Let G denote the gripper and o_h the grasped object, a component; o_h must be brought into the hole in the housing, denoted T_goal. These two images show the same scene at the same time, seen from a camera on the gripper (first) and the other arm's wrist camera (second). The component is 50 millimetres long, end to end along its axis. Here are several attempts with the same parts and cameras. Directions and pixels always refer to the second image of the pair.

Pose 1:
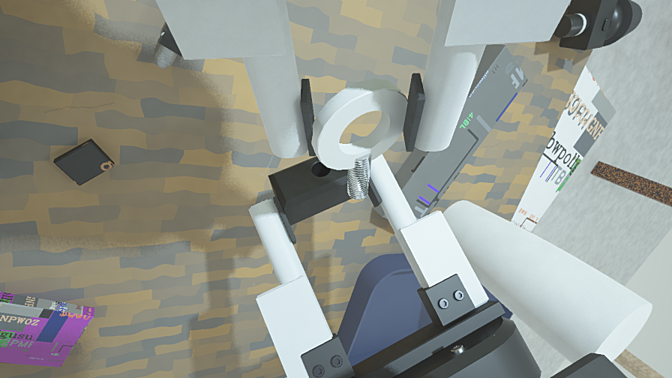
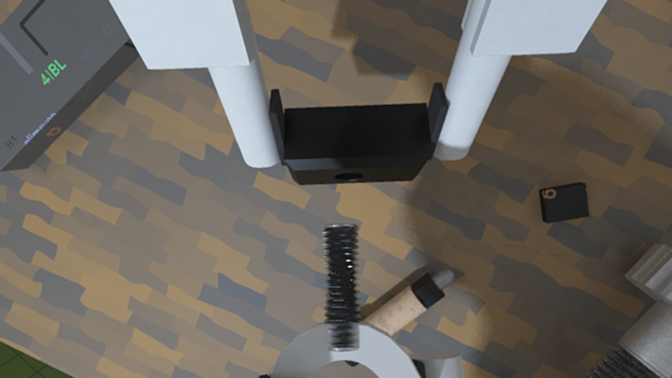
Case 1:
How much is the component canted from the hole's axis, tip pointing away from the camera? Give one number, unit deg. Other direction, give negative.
-1
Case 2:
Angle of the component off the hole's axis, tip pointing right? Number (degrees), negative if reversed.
+1
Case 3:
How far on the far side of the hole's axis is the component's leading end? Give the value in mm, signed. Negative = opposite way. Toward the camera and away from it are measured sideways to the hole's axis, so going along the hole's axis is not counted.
-29.4
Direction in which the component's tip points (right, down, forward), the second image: [-0.02, -0.97, 0.24]
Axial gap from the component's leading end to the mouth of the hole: 19.6 mm

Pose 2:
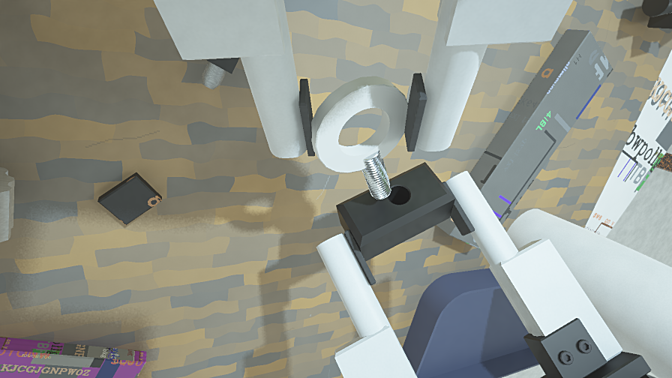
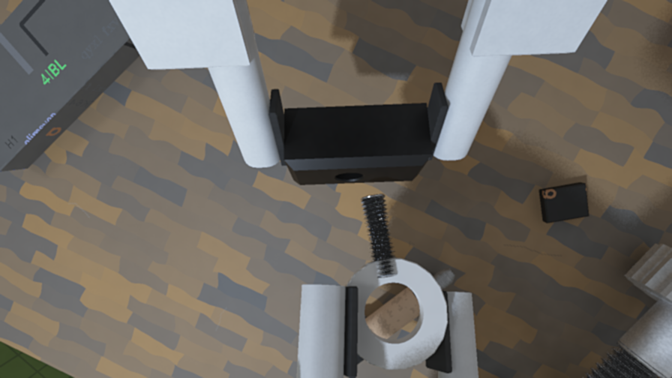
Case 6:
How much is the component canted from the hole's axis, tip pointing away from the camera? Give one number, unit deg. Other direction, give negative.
-6
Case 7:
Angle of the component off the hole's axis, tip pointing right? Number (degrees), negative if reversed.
-7
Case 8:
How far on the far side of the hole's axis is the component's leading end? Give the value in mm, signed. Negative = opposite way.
+2.0
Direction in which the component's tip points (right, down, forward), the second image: [-0.16, -0.98, 0.16]
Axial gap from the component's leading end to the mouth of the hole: 6.0 mm

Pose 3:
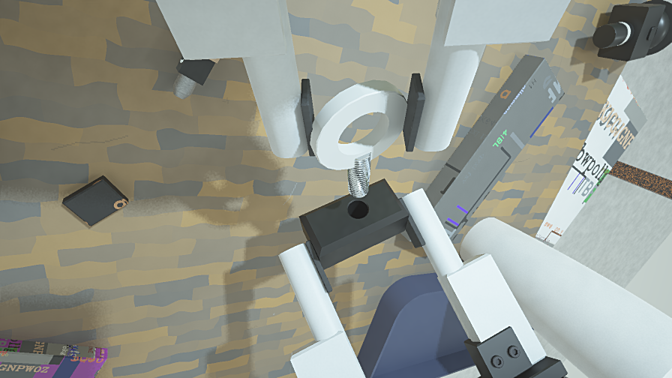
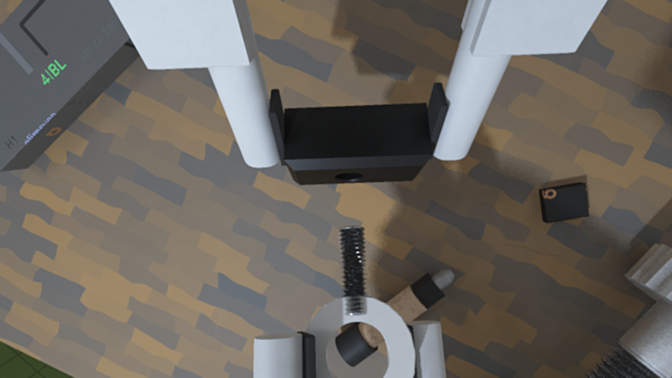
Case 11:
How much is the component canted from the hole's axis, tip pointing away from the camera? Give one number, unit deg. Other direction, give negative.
0
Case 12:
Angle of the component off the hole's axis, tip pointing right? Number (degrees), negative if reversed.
0
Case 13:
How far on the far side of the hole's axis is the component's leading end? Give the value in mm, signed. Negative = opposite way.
0.0
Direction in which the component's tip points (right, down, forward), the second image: [-0.04, -0.97, 0.26]
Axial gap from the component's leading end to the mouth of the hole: 15.8 mm

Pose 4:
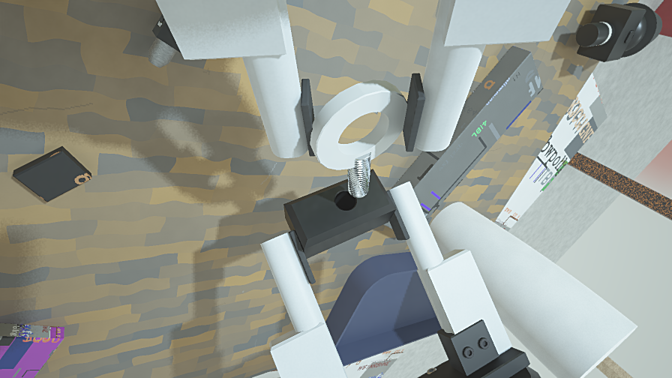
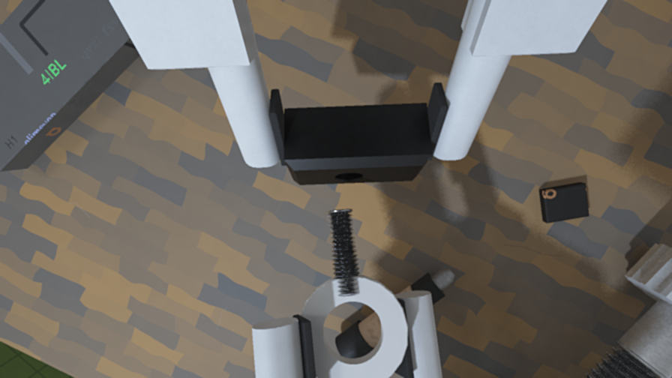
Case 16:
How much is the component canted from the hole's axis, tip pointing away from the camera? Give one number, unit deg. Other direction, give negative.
-8
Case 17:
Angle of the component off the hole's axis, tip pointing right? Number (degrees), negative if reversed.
-4
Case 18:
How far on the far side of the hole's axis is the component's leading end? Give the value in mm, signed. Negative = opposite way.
-1.7
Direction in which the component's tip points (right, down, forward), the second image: [-0.11, -0.99, 0.12]
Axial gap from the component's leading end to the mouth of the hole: 10.6 mm

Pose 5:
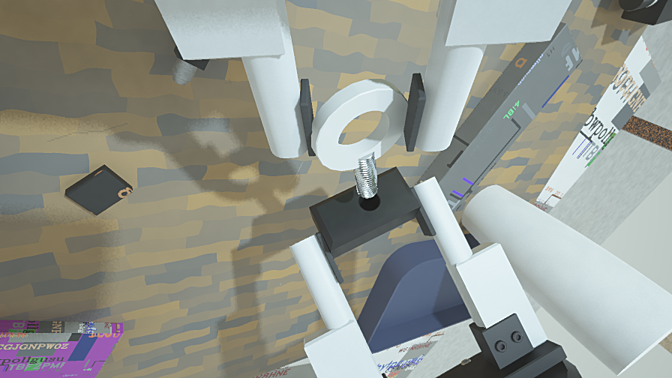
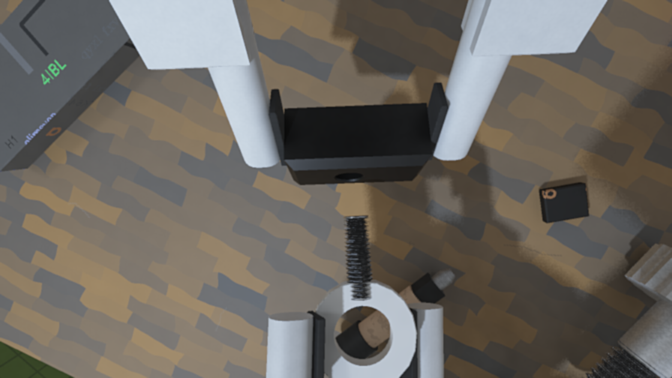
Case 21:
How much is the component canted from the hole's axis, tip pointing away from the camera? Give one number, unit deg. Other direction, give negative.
-11
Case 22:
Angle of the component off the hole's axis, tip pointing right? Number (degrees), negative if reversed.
-1
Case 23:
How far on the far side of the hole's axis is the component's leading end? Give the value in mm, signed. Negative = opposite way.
+0.4
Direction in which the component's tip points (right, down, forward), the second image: [-0.06, -1.00, 0.07]
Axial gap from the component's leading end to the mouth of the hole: 12.1 mm
